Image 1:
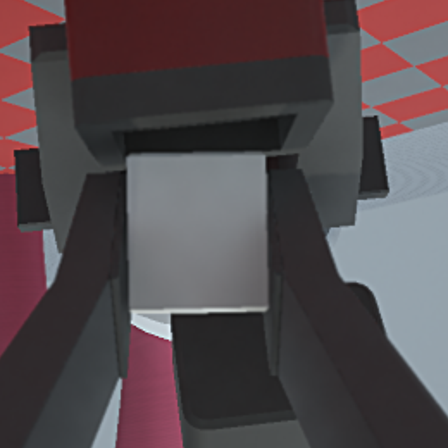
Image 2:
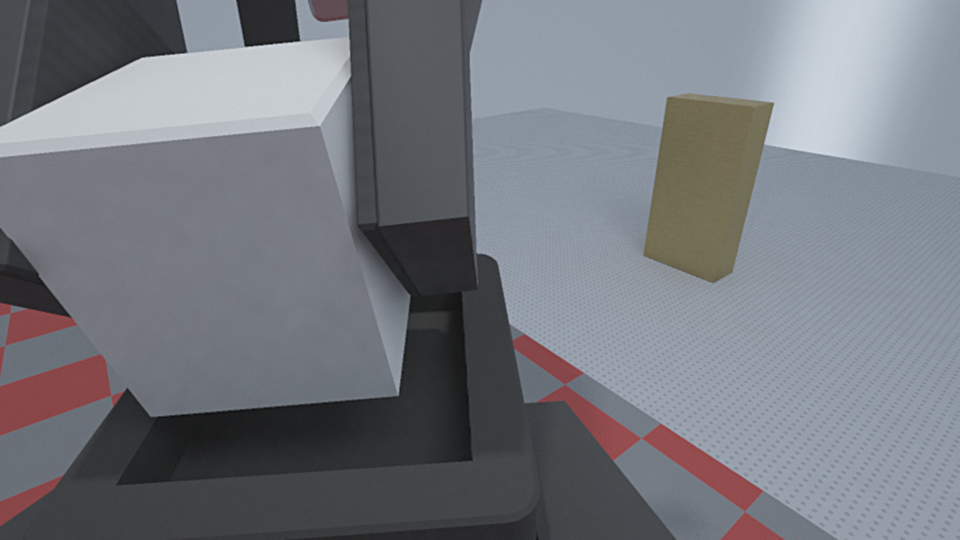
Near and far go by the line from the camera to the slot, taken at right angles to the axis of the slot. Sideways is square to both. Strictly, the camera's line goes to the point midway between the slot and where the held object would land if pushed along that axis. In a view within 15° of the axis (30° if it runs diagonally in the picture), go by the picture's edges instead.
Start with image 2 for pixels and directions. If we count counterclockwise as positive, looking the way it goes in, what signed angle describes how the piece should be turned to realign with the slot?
2°
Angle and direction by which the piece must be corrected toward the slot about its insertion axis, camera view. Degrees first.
2° counterclockwise
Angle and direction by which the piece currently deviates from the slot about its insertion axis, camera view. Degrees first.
2° clockwise
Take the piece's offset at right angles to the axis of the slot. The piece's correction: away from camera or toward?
Toward the camera.
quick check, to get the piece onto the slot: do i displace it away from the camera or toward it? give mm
toward the camera, 1.5 mm
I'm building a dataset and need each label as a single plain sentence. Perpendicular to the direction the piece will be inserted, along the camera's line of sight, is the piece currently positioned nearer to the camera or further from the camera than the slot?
It is positioned further from the camera.
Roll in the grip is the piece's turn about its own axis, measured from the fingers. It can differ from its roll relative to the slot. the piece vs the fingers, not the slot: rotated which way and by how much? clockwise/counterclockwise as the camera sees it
clockwise, 2°
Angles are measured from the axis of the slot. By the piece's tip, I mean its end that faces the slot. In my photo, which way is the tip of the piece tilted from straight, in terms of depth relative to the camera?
Away from the camera
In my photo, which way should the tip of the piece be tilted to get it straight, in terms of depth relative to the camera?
Toward the camera
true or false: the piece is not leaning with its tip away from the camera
false
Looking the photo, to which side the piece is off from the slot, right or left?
Left
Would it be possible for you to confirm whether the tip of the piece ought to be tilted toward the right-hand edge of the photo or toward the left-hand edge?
It ought to be tilted toward the left-hand edge.
